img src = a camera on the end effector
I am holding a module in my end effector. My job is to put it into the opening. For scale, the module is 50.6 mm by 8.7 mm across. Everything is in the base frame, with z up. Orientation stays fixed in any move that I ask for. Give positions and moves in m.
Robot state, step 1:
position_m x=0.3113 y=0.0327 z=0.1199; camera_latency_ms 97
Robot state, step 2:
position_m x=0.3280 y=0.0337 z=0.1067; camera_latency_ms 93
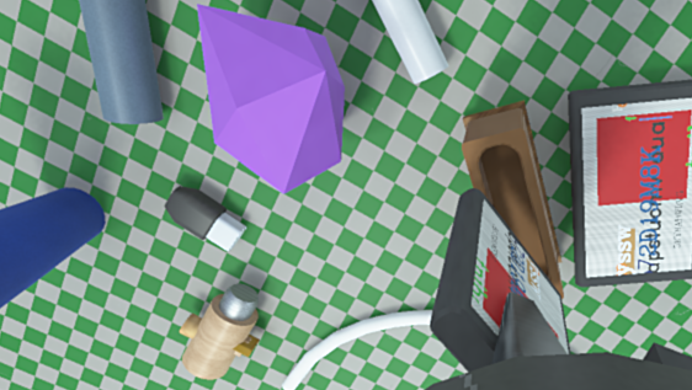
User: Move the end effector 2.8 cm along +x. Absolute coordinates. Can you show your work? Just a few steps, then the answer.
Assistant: Now at x=0.3280 y=0.0337 z=0.1067
Move by x=0.0280 y=0.0000 z=0.0000
x: 0.3280 + 0.0280 = 0.3560
y: 0.0337 + 0.0000 = 0.0337
z: 0.1067 + 0.0000 = 0.1067
Answer: x=0.3560 y=0.0337 z=0.1067

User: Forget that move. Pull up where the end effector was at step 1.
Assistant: x=0.3113 y=0.0327 z=0.1199
